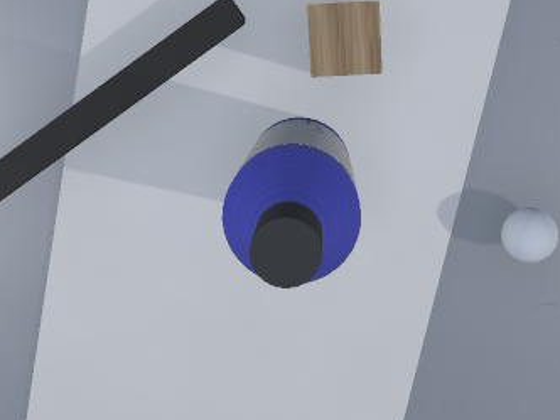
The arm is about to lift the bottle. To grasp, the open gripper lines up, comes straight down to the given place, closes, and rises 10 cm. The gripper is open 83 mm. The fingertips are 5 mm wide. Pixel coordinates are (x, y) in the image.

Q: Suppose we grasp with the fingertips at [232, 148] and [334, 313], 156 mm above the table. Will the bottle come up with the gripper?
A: Yes.
